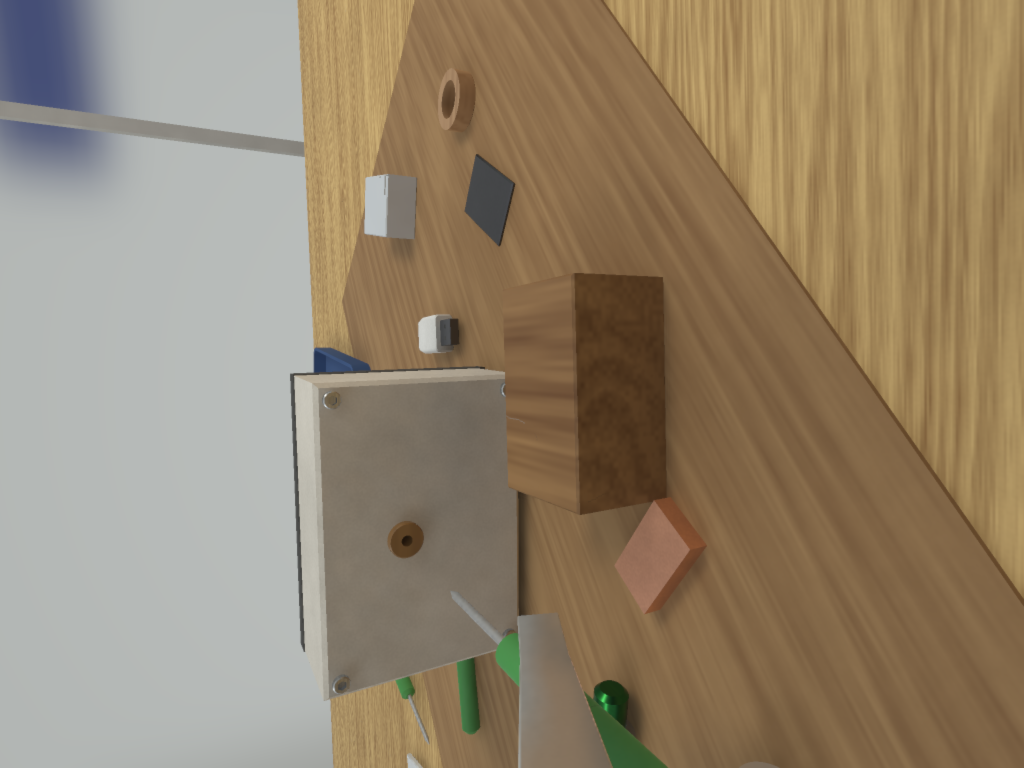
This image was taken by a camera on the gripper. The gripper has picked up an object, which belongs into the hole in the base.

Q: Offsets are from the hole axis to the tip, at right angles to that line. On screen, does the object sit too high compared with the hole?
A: No
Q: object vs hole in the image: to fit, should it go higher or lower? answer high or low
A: high
